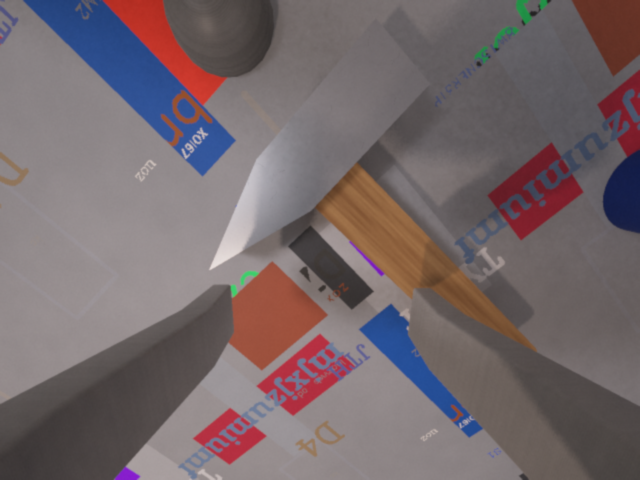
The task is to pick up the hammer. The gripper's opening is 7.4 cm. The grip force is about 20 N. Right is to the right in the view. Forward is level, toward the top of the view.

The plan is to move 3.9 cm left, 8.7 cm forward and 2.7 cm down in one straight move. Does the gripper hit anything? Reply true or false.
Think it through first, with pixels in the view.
Path of the gripper's tip: (322, 310) to (232, 99)
Height above the table: 4.6 cm to 1.9 cm
After 5.8 cm, a finger hits the hammer at (356, 161).
Answer: true
